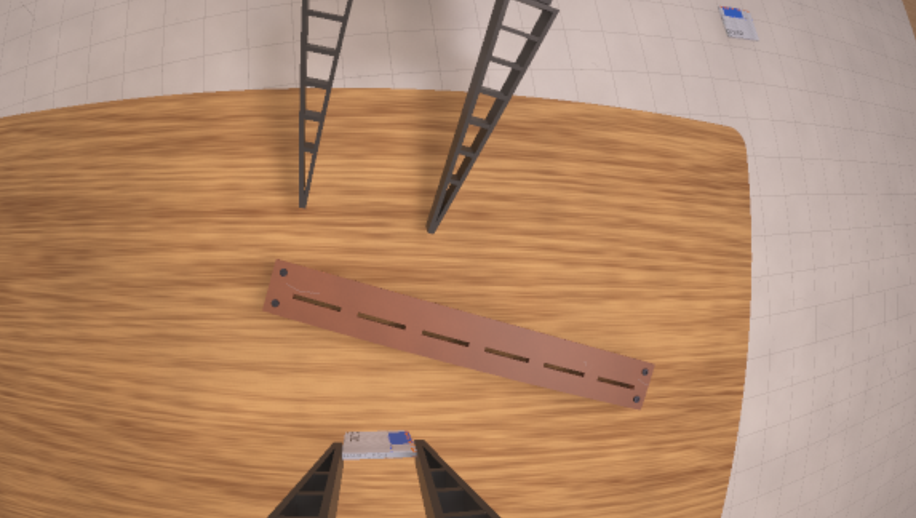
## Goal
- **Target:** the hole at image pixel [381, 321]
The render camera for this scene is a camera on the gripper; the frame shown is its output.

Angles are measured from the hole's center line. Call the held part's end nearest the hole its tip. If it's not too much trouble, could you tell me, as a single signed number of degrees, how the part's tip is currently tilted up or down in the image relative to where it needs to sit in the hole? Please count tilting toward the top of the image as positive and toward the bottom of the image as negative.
-5°
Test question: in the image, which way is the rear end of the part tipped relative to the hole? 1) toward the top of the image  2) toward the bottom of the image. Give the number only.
1
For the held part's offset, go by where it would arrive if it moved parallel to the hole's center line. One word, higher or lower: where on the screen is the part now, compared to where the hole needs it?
lower
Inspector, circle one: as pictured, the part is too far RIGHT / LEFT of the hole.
Left
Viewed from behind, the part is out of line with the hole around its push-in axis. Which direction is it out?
Counterclockwise
